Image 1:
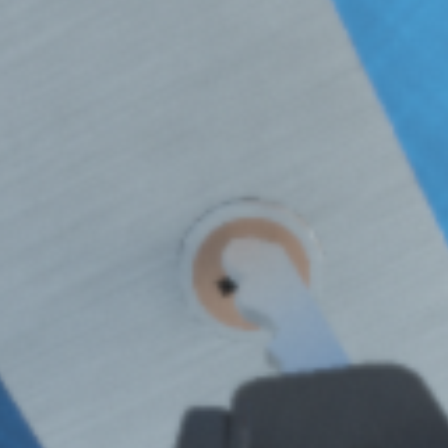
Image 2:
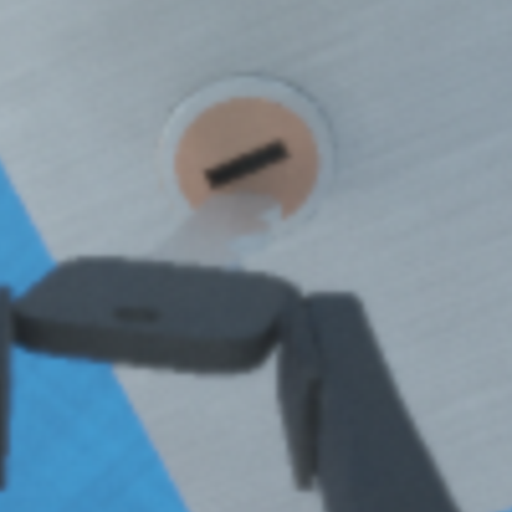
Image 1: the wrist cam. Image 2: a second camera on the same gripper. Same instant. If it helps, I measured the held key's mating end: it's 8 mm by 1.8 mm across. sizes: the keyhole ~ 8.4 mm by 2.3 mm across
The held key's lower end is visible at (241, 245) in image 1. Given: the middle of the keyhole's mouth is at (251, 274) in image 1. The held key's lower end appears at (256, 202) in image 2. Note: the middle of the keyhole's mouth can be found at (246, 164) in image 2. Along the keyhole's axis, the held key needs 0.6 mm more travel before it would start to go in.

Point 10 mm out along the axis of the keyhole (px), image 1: (253, 302)
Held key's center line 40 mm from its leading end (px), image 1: (347, 437)
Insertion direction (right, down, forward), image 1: [-0.05, -0.38, 0.92]
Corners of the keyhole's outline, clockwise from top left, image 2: (202, 171), (281, 137), (291, 157), (211, 190)
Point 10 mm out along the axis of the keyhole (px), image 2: (249, 206)
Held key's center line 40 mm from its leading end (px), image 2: (154, 313)
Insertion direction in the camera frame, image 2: [0.05, -0.43, 0.90]
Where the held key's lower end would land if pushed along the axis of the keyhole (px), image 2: (256, 200)
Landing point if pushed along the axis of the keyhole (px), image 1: (241, 243)
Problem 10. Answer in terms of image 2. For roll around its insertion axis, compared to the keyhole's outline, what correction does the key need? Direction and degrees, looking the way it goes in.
Counterclockwise 26°
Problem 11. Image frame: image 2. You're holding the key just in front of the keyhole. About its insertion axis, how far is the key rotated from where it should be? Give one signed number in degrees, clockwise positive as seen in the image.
+26°
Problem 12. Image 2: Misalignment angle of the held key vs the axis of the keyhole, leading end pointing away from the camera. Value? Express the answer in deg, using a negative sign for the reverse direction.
+12
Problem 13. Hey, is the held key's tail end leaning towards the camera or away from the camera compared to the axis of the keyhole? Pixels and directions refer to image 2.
Towards
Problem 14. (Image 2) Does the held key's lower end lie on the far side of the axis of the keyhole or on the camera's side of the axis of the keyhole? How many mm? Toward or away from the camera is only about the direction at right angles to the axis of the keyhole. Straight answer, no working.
Far side, 3.8 mm
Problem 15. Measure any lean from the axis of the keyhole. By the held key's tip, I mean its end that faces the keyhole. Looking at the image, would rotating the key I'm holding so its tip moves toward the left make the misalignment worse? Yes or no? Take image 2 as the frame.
No
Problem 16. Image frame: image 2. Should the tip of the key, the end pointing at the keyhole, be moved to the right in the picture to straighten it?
No
